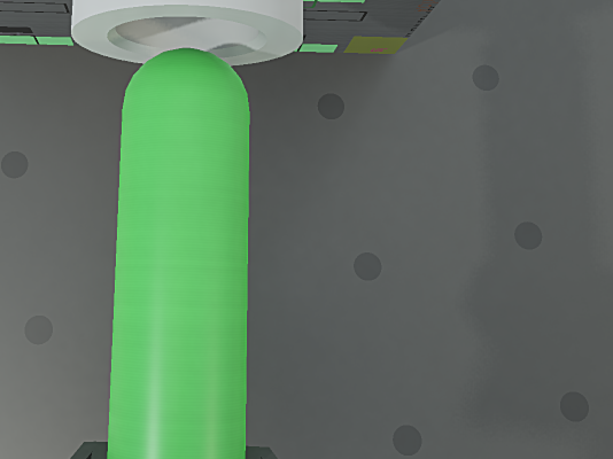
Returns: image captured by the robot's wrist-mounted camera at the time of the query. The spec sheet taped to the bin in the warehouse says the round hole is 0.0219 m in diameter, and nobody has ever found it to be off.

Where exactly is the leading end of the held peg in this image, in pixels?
(187, 50)
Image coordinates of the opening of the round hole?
(186, 39)
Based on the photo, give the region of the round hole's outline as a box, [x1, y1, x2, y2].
[115, 18, 258, 57]
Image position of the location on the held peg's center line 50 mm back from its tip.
(178, 394)
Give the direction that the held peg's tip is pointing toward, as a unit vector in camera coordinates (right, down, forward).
[0.03, -0.97, 0.23]
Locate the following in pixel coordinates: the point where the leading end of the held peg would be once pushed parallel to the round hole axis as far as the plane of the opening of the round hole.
(187, 41)
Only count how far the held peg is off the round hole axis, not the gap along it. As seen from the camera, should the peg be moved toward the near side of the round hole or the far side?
near
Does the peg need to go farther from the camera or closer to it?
Closer to the camera, by 1.2 mm.
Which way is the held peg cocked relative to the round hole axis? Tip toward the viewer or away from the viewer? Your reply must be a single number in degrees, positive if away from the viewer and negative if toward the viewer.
-0.4
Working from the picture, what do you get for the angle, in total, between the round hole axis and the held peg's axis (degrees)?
0.4°
